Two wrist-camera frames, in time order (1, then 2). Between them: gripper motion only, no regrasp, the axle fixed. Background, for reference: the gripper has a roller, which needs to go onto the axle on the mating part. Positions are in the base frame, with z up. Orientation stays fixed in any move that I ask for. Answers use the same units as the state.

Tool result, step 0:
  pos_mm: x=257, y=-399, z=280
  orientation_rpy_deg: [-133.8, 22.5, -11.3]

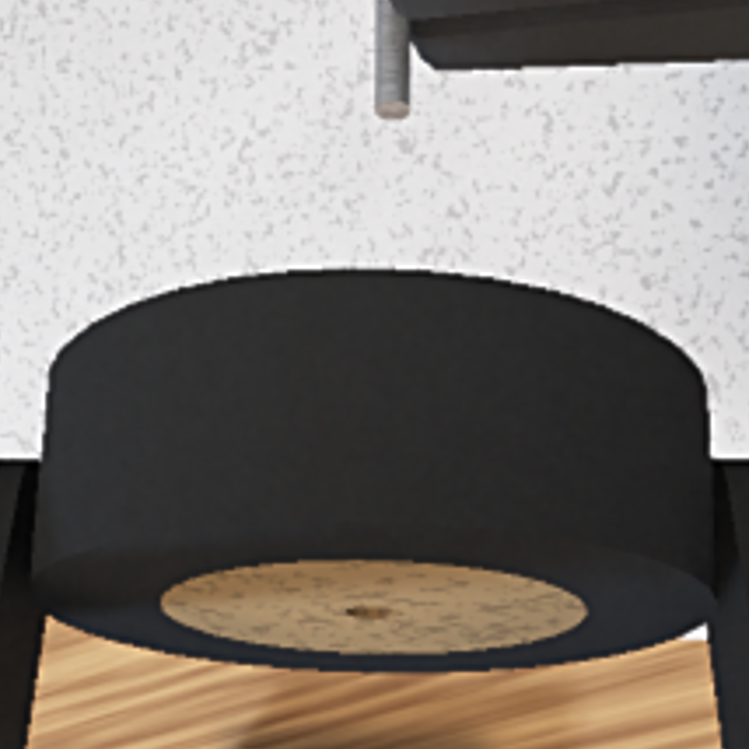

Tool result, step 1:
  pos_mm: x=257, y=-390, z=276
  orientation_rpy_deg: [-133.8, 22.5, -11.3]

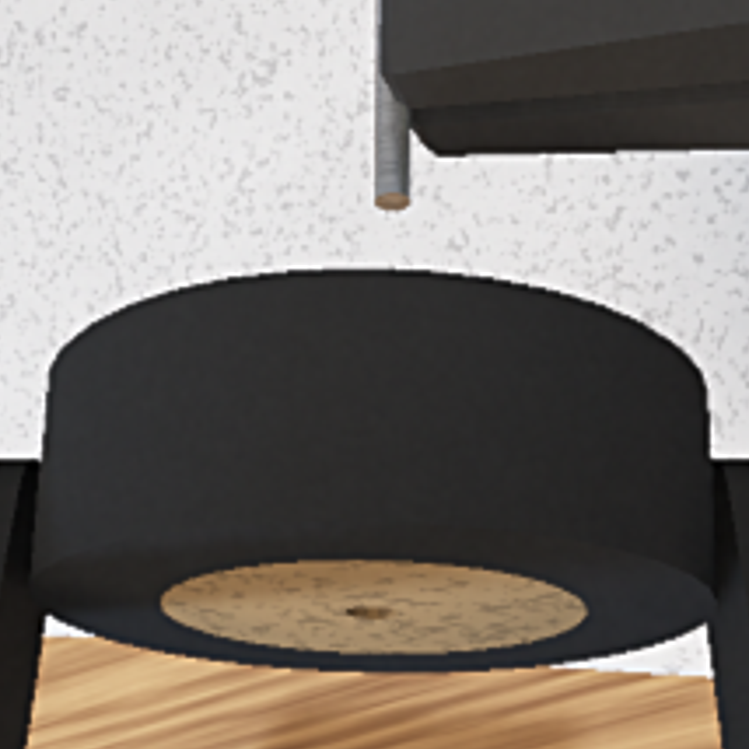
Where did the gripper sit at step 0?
x=257, y=-399, z=280
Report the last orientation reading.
[-133.8, 22.5, -11.3]
